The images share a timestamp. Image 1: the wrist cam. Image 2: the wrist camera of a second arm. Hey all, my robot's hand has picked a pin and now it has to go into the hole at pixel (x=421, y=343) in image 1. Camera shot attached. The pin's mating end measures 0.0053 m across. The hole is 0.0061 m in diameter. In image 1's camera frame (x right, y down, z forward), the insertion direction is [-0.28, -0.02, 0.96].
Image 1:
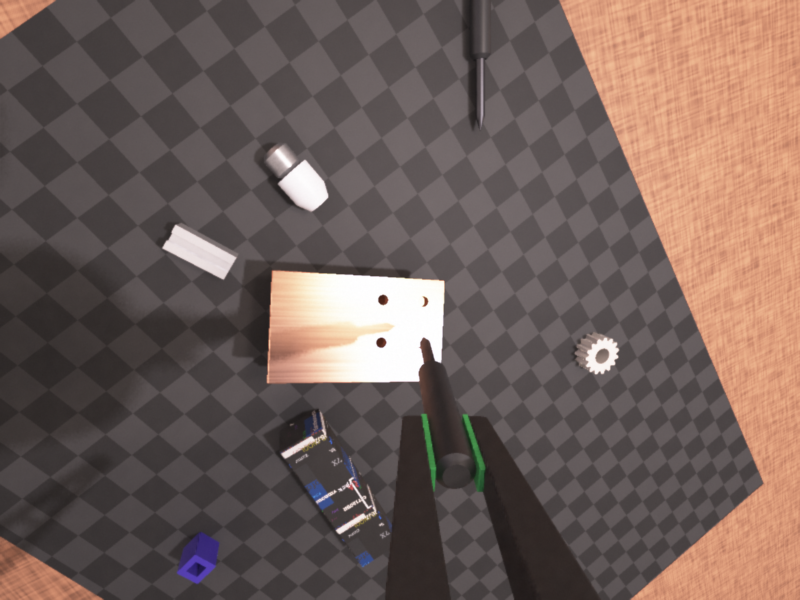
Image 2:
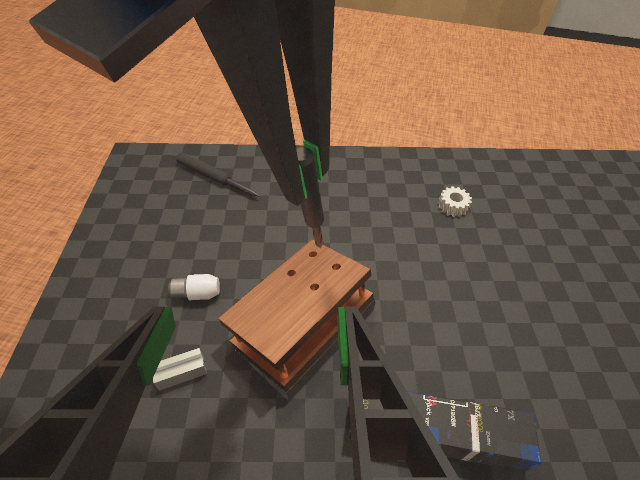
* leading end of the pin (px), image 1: [423, 337]
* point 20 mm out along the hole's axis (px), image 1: [435, 347]
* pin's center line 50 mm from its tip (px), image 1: [435, 387]
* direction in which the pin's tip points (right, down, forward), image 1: [-0.02, -0.29, 0.96]
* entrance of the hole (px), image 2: [336, 266]
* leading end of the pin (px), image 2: [320, 248]
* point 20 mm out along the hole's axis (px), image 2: [332, 245]
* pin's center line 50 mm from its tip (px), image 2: [312, 209]
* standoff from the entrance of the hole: 20 mm
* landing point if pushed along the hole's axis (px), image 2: [324, 269]
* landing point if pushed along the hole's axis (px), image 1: [410, 333]
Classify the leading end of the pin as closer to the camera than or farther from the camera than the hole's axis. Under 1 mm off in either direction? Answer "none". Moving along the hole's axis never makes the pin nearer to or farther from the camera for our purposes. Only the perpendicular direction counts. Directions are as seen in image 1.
closer
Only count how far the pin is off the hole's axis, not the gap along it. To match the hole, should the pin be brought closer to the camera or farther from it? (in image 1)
Farther
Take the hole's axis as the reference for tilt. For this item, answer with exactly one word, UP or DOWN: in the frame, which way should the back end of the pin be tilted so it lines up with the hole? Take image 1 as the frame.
UP
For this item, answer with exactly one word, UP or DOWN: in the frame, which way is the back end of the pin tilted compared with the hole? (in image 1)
DOWN
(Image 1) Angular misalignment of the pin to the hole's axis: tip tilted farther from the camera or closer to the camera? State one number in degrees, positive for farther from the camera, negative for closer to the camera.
+9
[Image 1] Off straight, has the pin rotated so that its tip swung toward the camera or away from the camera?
Away from the camera
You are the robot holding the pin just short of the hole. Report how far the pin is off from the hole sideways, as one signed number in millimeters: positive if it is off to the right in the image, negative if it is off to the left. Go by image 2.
-8 mm
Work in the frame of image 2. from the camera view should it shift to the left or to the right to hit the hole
to the right
